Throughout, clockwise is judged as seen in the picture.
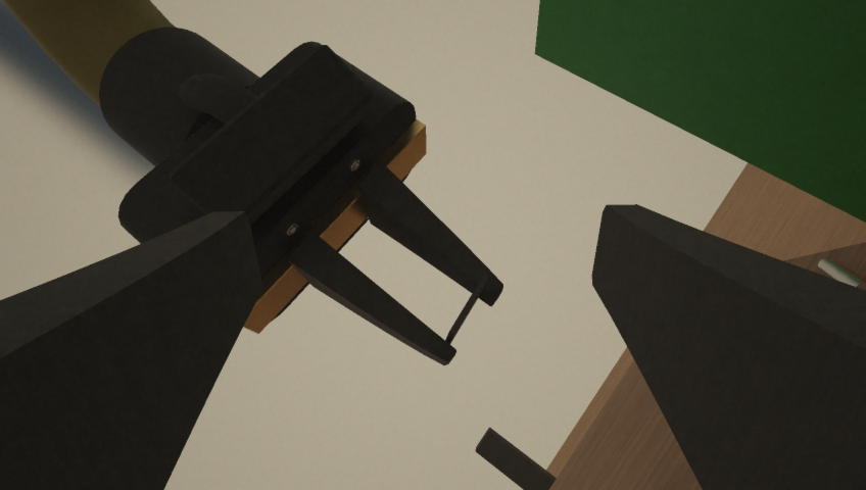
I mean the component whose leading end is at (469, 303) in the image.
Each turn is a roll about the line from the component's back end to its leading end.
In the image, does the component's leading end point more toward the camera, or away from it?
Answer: toward

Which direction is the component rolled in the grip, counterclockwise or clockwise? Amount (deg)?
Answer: 6 degrees counterclockwise
